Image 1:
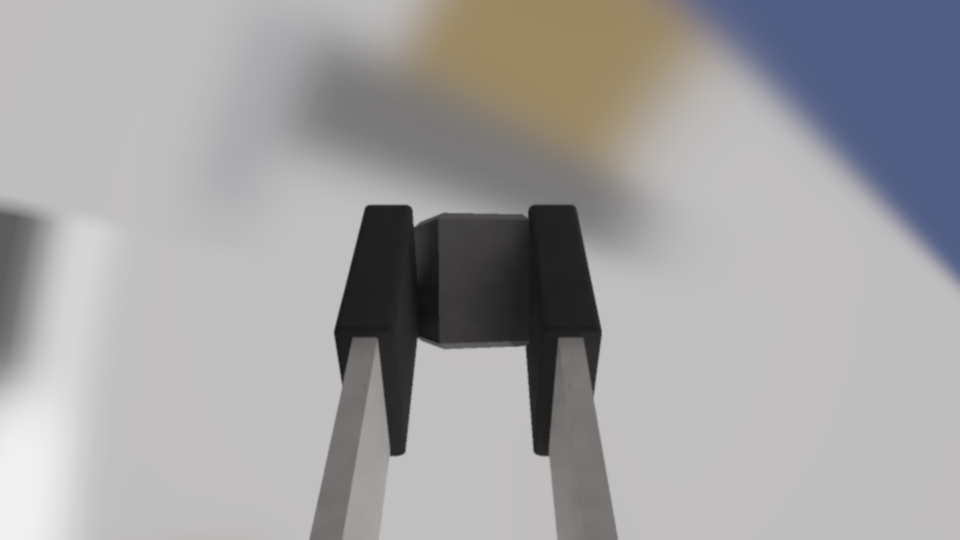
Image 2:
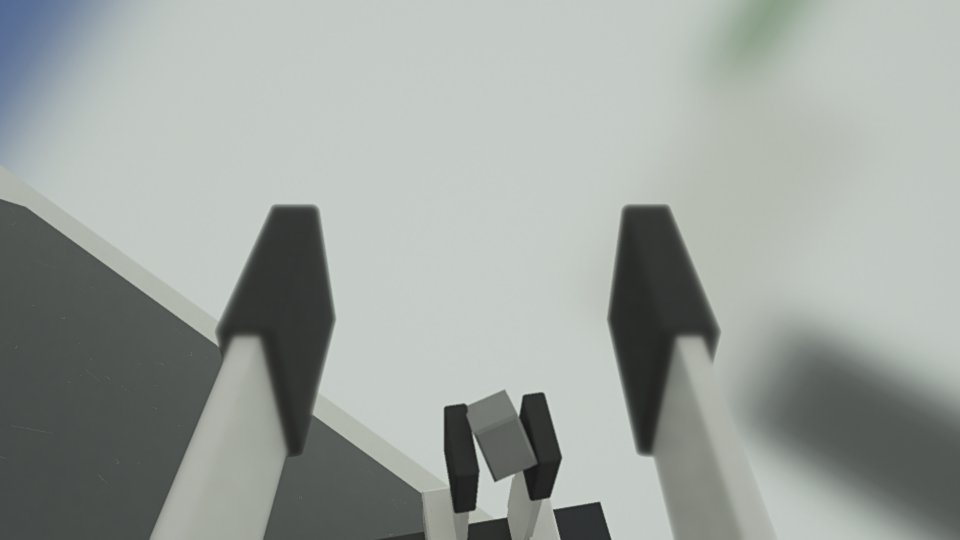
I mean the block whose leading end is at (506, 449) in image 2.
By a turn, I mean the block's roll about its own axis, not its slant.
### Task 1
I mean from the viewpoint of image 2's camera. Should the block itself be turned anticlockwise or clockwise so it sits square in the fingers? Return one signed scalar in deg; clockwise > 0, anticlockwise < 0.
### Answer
17
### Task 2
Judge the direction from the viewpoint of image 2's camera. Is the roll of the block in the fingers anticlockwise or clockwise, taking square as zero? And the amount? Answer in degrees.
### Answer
Anticlockwise, 17°
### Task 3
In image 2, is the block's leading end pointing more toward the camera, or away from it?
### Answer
Toward
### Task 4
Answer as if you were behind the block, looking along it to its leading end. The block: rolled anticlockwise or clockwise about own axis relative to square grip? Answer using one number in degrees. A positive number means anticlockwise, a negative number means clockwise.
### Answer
-17
